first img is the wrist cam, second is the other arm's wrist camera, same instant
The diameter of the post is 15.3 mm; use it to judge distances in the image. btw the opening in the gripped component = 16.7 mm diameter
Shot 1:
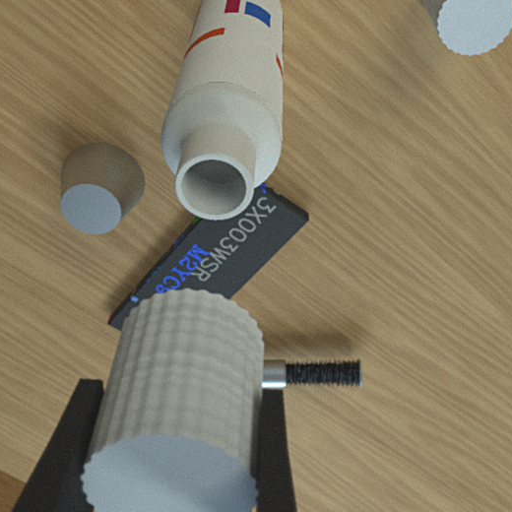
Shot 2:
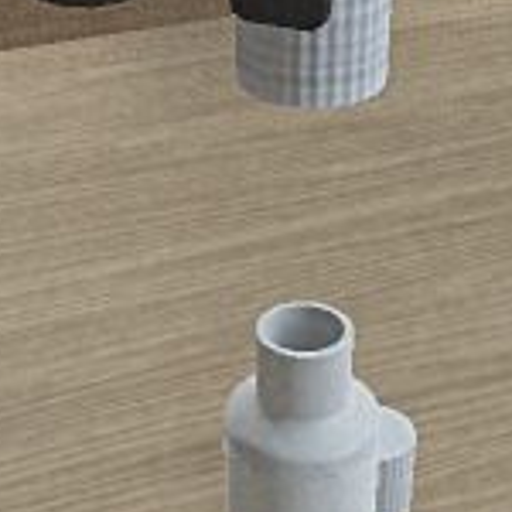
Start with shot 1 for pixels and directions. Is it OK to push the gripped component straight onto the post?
Not yet. Move the gripped component 0.5 mm to the left. Then slide it straight on.
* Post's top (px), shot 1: (213, 188)
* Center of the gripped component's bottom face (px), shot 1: (192, 343)
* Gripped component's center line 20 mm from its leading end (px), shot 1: (174, 462)
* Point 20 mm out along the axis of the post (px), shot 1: (203, 251)
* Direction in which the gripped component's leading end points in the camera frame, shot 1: [0.04, -0.58, 0.82]
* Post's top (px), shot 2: (304, 328)
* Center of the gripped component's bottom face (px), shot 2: (311, 76)
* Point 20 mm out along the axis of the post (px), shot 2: (306, 216)
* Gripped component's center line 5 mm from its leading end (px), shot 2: (311, 41)
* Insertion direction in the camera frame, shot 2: [0.00, 0.81, 0.59]
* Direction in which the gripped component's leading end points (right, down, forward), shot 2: [0.00, 0.81, 0.58]
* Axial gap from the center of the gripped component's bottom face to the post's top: 41.5 mm
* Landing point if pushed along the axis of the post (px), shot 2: (305, 326)
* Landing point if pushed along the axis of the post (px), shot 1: (216, 188)
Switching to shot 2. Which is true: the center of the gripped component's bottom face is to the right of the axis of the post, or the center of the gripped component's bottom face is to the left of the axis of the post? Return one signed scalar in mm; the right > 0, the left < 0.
0.2
